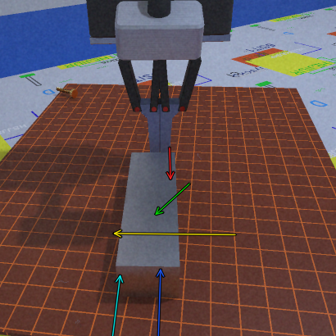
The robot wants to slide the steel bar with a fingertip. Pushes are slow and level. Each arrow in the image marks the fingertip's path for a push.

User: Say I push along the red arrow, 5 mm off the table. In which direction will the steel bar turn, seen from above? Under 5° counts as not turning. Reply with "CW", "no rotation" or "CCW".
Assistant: no rotation
